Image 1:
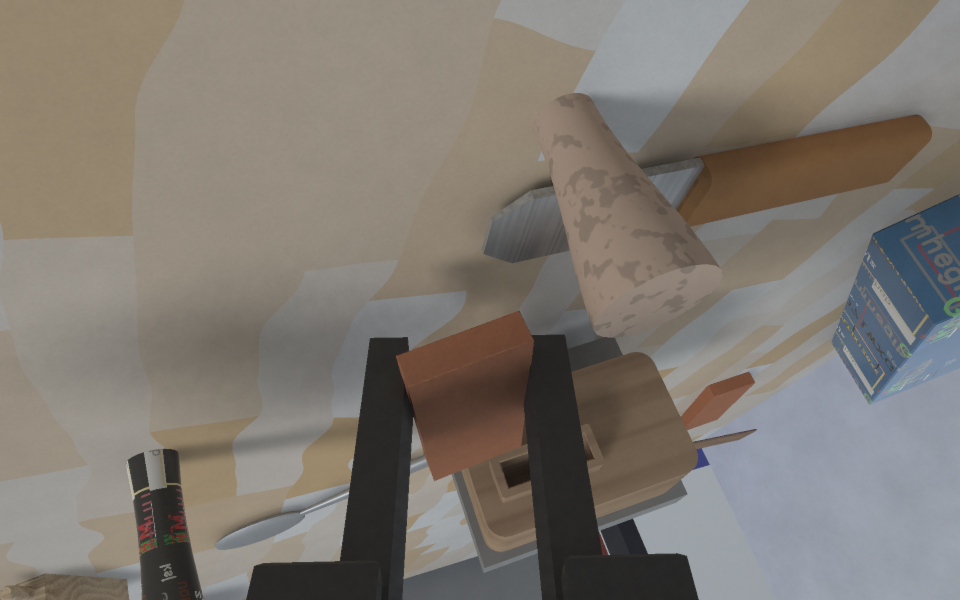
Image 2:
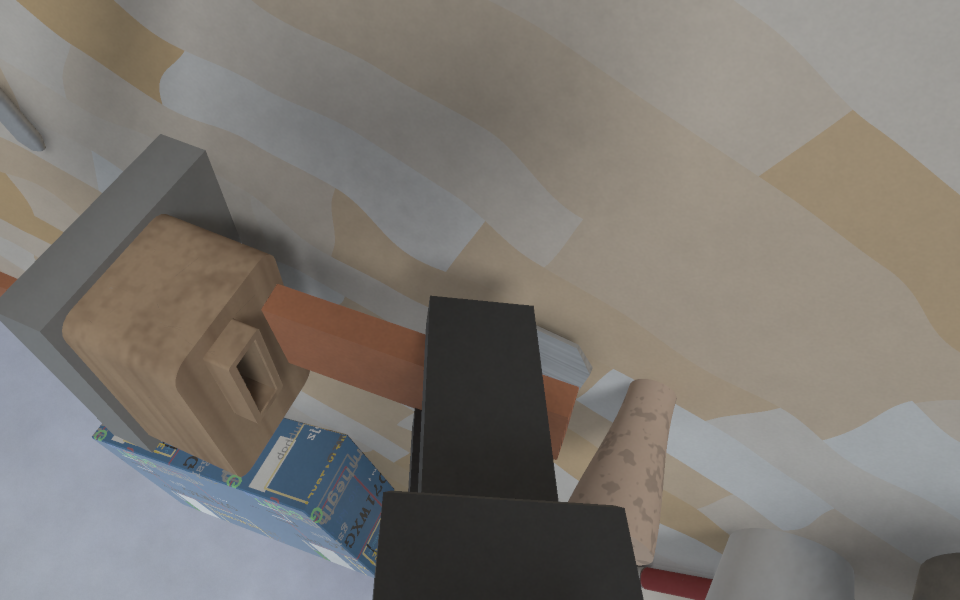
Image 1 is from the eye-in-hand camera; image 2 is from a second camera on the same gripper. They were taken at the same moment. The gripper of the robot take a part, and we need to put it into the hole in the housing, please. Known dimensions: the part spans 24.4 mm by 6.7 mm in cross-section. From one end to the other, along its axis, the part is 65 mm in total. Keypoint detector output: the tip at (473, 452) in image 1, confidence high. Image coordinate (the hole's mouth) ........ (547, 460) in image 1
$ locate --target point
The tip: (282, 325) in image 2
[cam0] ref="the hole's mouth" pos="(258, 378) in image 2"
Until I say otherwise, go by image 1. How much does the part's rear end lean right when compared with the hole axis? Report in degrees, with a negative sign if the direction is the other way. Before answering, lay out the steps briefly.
Tip at (473, 452)
50 mm back along its center line: (467, 379)
If it were straight, that would be at (475, 387)
The difference has a component of 8.2 px left
At about 4.99 px/mm, that's 8.2 / 4.99 = 1.6 mm
Its rear end leans asin(1.6 / 50) = 2° that way, so its tip points right
Final answer: -2
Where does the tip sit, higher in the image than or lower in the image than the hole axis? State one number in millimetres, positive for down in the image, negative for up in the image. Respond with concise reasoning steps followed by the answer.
Tip at (473, 452), hole at (547, 460)
Gap along the axis ≈ 6.7 mm
Pushed straight in, it lands at (473, 458)
Its miss has a component of 1.3 px up in the image
Scale that way ≈ 3.66 px/mm
Offset = 1.3 / 3.66 = 0.4 mm
Final answer: -0.4
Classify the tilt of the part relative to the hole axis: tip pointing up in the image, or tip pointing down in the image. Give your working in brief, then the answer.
Tip at (473, 452)
50 mm back along its center line: (467, 379)
If it were straight, that would be at (475, 387)
The difference has a component of 7.2 px up in the image
At about 4.72 px/mm, that's 7.2 / 4.72 = 1.5 mm
Its rear end leans asin(1.5 / 50) = 2° that way, so its tip points down in the image
Final answer: down
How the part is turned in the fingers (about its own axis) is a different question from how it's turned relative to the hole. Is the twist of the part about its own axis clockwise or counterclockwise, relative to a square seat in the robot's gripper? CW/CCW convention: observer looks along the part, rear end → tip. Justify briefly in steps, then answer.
Across its tip, its midline runs from (429, 469) to (516, 435)
Square in the fingers, that would run from (426, 453) to (519, 450)
So it's rolled about 21° counterclockwise
Final answer: counterclockwise
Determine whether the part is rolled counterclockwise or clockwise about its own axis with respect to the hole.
counterclockwise
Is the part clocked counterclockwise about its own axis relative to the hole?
yes
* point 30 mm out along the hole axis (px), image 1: (560, 427)
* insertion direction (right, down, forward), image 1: [-0.02, 0.45, 0.89]
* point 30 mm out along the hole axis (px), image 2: (370, 426)
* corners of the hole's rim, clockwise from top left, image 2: (254, 341), (276, 389), (261, 412), (237, 366)
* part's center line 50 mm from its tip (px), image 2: (496, 400)
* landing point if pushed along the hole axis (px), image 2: (256, 314)
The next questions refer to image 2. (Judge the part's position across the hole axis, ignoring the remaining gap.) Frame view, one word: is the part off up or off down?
up
